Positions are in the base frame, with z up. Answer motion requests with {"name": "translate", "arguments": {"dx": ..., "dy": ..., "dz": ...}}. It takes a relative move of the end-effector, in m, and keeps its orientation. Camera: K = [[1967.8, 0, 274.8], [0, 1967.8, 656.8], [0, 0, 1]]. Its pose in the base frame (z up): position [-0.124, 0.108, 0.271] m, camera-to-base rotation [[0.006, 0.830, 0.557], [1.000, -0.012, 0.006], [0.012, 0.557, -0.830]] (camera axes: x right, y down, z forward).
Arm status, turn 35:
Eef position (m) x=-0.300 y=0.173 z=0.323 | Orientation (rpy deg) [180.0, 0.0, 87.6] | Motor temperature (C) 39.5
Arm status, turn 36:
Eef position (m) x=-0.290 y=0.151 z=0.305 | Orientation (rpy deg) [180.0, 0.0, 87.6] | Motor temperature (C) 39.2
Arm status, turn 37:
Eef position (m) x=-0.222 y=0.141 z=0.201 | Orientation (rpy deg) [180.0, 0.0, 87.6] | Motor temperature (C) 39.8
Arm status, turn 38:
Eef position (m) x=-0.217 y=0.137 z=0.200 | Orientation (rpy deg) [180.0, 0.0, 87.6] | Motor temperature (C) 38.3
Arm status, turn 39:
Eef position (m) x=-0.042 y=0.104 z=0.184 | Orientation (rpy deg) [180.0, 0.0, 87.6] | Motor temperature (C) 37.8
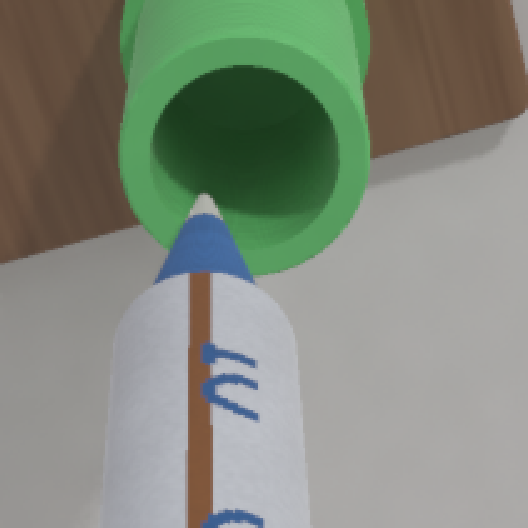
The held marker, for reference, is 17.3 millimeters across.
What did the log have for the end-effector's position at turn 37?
x=-0.222 y=0.141 z=0.201
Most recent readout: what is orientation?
[180.0, 0.0, 87.6]
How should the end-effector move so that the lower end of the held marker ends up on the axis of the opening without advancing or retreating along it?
{"name": "translate", "arguments": {"dx": -0.004, "dy": 0.004, "dz": 0.000}}
